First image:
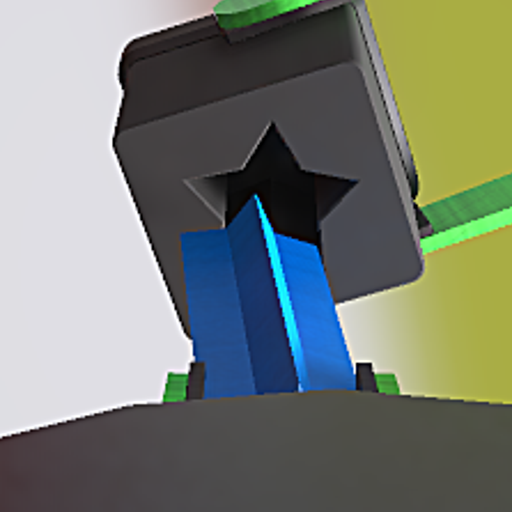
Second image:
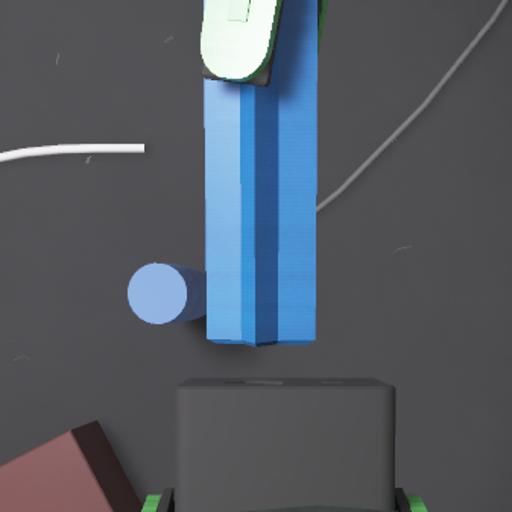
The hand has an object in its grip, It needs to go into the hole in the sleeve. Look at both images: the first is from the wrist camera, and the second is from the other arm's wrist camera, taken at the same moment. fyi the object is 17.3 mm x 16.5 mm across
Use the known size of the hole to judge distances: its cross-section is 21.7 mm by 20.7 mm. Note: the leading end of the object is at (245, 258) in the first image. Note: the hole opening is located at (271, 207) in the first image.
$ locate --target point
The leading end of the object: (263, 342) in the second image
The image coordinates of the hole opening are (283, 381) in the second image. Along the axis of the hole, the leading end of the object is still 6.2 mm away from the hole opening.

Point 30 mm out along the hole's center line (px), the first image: (272, 309)
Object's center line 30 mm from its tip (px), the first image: (265, 362)
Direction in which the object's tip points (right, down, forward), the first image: [-0.09, -0.39, 0.92]
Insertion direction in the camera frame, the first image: [0.00, -0.42, 0.91]
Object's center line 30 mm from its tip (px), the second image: (262, 150)
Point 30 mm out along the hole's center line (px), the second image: (283, 188)
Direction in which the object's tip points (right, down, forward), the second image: [0.00, 0.98, 0.18]
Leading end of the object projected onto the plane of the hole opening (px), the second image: (263, 380)
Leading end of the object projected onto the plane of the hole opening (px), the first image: (245, 238)

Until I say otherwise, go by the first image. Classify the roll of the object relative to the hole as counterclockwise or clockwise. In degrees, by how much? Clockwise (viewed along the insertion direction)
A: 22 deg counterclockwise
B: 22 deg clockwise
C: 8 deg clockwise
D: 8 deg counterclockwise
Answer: C

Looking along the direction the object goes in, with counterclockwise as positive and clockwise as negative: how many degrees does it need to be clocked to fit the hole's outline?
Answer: 8°

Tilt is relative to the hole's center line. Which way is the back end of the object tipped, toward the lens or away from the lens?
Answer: Toward the lens

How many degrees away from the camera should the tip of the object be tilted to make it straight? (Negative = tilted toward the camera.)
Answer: -2°

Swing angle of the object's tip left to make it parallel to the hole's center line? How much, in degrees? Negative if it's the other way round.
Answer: -5

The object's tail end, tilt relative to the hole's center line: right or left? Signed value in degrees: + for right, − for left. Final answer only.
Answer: 5

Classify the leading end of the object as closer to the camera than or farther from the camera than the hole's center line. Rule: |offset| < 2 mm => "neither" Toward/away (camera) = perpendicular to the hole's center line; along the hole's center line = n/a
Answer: Farther

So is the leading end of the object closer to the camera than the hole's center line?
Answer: No

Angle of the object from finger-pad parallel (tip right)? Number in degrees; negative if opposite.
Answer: -5

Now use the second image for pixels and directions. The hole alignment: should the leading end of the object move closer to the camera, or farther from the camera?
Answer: Closer

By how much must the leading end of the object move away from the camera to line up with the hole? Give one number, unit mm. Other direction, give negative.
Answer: -4
